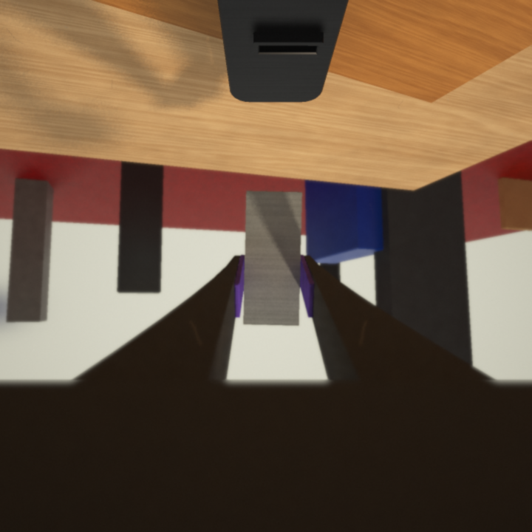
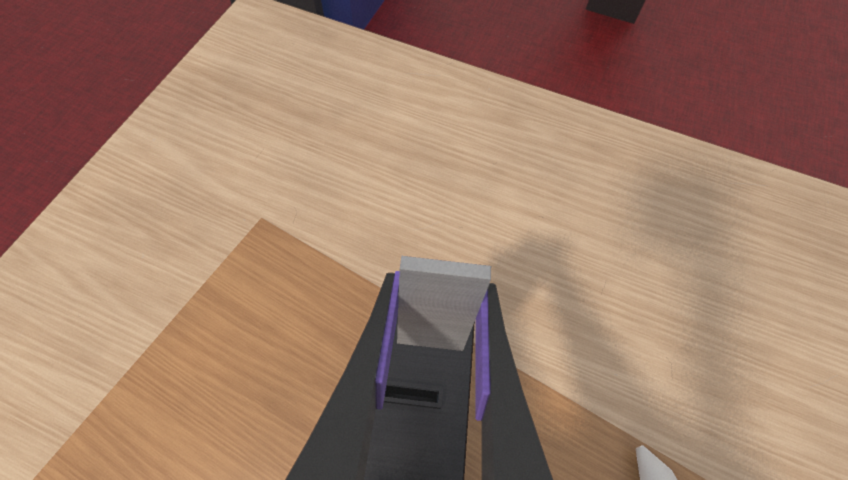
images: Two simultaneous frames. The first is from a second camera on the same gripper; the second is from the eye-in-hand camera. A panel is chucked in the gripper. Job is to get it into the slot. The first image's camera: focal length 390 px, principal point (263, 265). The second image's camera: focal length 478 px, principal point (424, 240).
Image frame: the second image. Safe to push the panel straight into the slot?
No. Swing the panel's rear end 2° to the left and 5° toward the bottom of the picture, pivoting on its tip. Shift the panel 6 mm to the left and 8 mm toward the bottom of the picture. Then guide it straight in.
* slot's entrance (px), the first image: (287, 50)
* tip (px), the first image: (274, 192)
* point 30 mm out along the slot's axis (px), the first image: (288, 124)
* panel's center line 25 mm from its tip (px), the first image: (272, 255)
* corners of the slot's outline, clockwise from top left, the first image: (259, 46), (317, 46), (315, 53), (259, 53)
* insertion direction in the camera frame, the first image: [-0.01, -0.99, 0.11]
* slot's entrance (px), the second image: (411, 393)
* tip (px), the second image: (430, 341)
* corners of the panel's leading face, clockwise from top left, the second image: (398, 332), (463, 340), (462, 351), (397, 343)
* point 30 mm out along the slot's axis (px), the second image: (411, 380)
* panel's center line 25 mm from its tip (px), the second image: (436, 312)
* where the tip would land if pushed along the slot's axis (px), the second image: (426, 373)
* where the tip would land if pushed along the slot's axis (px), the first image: (273, 64)
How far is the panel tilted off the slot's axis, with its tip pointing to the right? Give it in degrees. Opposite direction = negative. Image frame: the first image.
2
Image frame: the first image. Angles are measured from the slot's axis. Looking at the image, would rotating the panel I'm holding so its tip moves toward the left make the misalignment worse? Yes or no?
No
